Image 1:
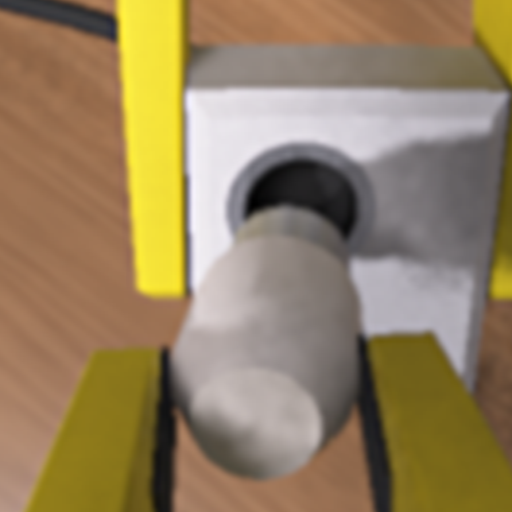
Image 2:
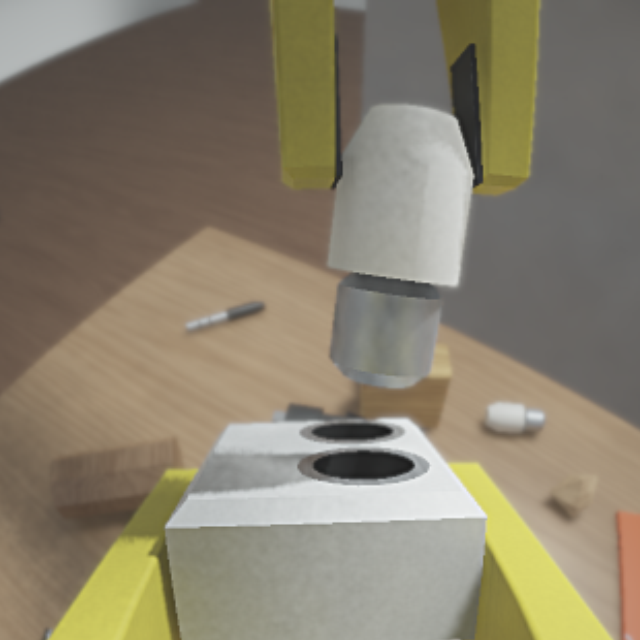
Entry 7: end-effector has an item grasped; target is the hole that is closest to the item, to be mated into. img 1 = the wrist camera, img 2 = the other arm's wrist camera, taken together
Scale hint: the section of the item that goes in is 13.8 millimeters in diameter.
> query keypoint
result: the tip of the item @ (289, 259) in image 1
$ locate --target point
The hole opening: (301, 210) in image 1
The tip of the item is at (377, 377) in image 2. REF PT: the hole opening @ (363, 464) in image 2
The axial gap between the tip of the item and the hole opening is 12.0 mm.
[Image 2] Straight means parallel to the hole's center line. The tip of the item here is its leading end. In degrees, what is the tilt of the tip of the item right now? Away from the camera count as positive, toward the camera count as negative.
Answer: +5°
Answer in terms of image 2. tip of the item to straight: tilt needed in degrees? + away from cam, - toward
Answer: -5°
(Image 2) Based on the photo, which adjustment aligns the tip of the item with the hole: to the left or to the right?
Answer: left
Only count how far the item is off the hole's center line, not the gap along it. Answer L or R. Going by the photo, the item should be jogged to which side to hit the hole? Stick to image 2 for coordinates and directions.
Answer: L
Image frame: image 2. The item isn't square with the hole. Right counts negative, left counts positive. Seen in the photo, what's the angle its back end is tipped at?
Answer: -8°
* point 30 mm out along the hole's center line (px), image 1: (319, 349)
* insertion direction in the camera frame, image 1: [-0.04, -0.58, 0.81]
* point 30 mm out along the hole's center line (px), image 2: (360, 243)
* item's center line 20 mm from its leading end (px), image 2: (398, 229)
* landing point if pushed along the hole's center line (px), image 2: (377, 463)
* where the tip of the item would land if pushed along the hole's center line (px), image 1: (284, 211)
